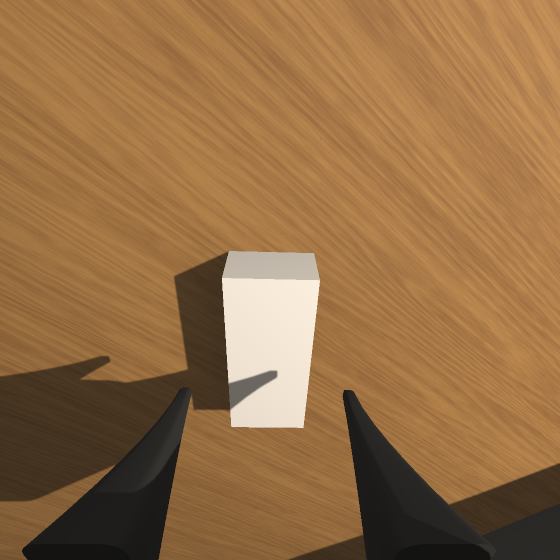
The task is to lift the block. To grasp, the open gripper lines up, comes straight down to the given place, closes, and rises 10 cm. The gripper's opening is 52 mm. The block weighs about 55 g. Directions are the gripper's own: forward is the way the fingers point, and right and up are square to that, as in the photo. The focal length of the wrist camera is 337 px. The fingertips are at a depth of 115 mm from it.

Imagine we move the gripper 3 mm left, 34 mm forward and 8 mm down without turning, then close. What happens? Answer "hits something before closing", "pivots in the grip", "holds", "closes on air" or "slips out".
holds

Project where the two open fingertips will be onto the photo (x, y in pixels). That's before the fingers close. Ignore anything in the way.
(202, 341) and (321, 344)

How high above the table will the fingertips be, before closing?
11 mm

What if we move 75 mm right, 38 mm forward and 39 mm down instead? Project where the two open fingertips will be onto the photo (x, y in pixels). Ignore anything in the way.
(366, 385) and (468, 387)

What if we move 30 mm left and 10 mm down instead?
(108, 408) and (256, 410)

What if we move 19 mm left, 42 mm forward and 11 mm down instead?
(170, 334) and (282, 336)
